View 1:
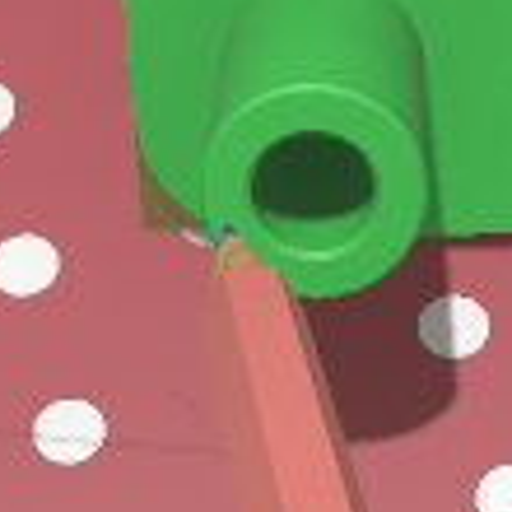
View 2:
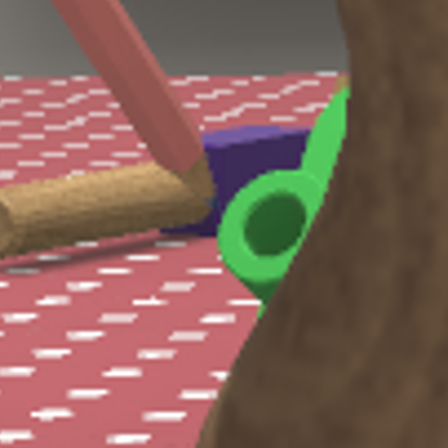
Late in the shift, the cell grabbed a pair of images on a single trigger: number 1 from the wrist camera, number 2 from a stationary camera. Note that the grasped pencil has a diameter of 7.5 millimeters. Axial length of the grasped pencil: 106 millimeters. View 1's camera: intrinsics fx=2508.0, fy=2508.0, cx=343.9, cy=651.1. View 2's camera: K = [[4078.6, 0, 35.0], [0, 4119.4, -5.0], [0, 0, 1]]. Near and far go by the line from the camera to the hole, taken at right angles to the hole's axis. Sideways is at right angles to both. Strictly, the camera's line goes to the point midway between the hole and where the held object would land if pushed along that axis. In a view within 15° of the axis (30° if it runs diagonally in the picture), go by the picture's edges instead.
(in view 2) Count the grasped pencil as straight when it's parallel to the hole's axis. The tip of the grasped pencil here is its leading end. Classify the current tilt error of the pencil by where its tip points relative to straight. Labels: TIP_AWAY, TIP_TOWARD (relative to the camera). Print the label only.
TIP_AWAY
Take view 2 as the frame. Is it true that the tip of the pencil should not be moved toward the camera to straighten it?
No
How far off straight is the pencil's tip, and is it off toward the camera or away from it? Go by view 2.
6°, away from the camera
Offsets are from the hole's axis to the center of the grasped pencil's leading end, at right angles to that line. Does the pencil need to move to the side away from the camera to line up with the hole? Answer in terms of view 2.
No
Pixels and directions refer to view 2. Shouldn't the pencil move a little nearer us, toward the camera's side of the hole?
Yes
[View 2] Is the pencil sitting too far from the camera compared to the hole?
Yes
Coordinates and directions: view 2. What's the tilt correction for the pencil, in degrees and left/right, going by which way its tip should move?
7° right
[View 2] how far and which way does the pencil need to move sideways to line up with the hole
3.8 mm right
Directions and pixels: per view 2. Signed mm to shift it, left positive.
-3.8 mm
